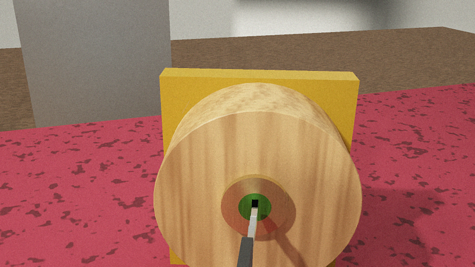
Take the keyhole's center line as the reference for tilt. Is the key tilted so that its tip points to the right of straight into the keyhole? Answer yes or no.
yes

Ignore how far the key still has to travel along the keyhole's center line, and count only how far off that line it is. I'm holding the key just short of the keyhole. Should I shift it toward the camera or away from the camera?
I should shift it away from the camera.
